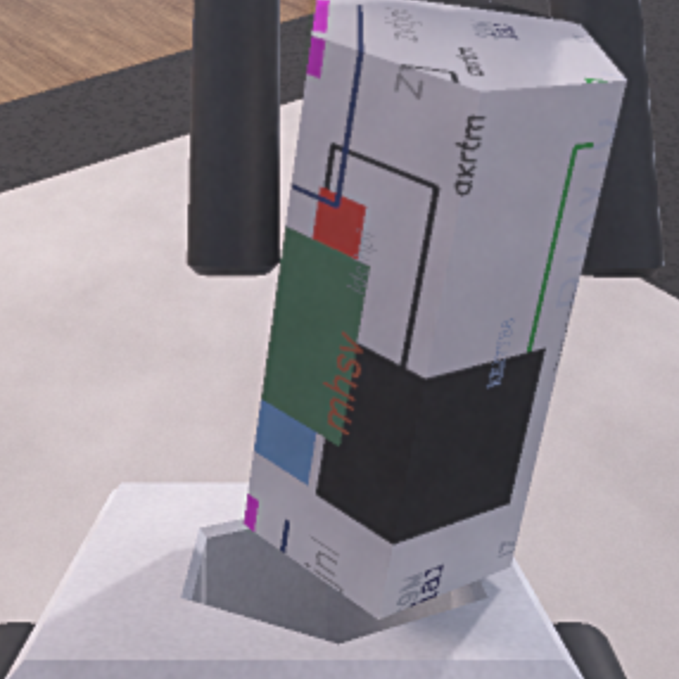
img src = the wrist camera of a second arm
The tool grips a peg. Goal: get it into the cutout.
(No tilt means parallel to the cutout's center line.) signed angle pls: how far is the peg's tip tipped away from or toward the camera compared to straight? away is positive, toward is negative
+27°
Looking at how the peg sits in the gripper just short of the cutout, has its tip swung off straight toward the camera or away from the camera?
Its tip has swung 27° away from the camera.
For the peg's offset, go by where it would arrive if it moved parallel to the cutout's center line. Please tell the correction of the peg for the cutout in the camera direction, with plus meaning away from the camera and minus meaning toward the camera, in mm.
-1.3 mm
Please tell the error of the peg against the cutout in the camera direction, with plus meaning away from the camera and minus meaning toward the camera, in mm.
+1.3 mm
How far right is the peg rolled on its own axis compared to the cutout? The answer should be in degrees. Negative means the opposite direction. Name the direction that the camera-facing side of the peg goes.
-2
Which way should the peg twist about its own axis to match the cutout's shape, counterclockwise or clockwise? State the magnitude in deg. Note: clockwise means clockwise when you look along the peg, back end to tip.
2° counterclockwise
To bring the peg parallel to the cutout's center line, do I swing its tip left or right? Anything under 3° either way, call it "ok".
Right
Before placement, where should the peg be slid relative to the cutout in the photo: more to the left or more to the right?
It should be slid more to the left.
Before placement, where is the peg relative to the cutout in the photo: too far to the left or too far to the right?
It's too far to the right.
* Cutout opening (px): (330, 559)
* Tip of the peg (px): (374, 483)
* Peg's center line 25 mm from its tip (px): (406, 309)
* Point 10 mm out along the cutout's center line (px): (330, 469)
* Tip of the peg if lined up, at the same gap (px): (330, 485)
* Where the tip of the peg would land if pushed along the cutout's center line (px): (375, 556)
